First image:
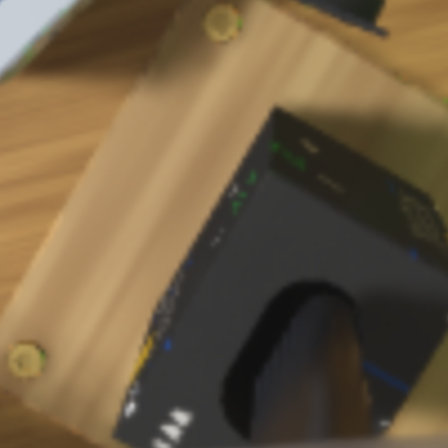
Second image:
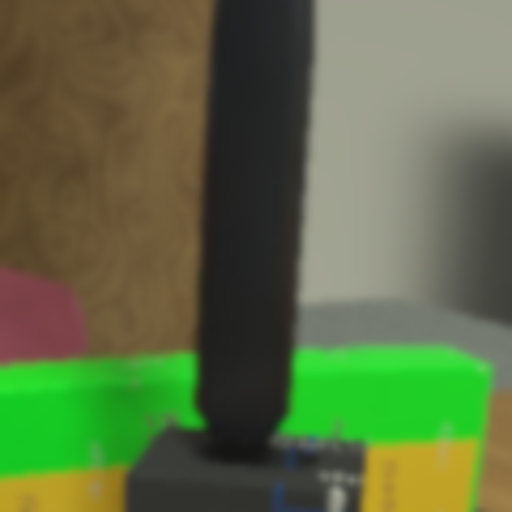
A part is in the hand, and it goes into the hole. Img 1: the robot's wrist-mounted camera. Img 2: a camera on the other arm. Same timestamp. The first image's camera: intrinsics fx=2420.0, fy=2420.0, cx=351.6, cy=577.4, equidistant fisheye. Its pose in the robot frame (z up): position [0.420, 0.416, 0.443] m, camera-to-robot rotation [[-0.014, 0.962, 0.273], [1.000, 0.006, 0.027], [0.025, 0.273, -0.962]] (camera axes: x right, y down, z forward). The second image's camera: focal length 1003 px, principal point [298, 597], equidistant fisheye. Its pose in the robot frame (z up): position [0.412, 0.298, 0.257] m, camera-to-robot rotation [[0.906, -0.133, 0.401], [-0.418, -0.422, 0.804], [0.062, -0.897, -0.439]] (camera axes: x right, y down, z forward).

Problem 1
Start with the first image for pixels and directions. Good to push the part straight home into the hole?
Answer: Not yet. Shift the part 1.5 mm toward the bottom of the picture. Then push it straight in.

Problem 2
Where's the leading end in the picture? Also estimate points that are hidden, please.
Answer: [305, 351]

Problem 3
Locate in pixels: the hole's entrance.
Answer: [292, 363]

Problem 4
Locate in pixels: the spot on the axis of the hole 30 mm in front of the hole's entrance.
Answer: [292, 430]

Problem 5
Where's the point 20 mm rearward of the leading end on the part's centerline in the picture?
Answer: [306, 393]

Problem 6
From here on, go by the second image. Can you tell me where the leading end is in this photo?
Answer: [240, 438]

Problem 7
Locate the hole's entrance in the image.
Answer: [254, 454]

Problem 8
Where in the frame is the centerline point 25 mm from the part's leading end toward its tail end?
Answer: [249, 252]

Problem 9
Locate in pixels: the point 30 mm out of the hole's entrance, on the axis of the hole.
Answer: [266, 230]

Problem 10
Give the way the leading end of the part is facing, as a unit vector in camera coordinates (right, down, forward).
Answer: [-0.06, 0.90, 0.44]

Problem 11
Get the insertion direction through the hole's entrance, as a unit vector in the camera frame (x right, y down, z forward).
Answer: [-0.06, 0.90, 0.44]

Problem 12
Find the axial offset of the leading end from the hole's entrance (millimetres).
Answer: 2.1 mm

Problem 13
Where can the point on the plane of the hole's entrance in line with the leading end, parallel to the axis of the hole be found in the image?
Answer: [240, 452]

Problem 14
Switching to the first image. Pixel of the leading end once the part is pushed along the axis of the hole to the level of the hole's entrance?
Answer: [305, 347]

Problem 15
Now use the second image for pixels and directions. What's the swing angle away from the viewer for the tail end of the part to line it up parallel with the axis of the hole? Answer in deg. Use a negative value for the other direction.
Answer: 0
